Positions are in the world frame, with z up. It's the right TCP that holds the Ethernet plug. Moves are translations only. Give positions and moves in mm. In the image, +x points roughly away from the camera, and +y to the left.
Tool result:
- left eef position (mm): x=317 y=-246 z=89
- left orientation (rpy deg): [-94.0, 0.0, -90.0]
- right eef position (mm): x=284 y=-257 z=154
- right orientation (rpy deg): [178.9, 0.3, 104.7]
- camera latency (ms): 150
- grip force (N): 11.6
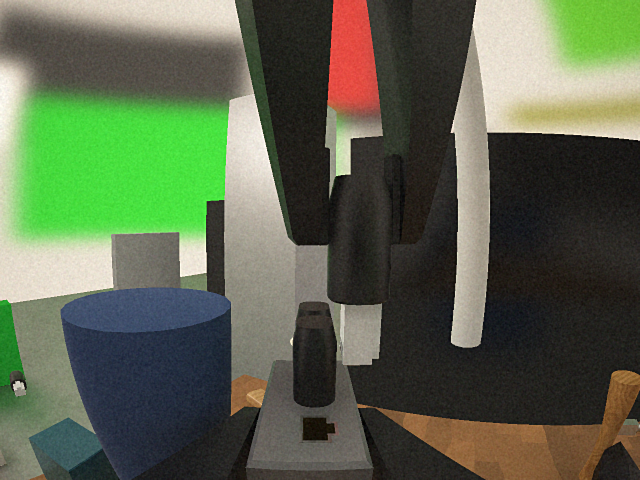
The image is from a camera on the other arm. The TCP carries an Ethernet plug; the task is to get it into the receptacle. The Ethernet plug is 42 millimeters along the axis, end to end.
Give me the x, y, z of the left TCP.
x=317 y=-246 z=89
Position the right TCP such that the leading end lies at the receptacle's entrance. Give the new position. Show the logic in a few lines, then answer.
Now at x=284 y=-257 z=154
Move by x=7 y=9 z=-27
x: 284 + 7 = 291
y: -257 + 9 = -248
z: 154 - 27 = 127
Answer: x=291 y=-248 z=127
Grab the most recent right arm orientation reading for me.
[178.9, 0.3, 104.7]
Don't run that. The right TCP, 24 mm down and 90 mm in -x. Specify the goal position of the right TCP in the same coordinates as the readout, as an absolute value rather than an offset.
x=194 y=-257 z=130
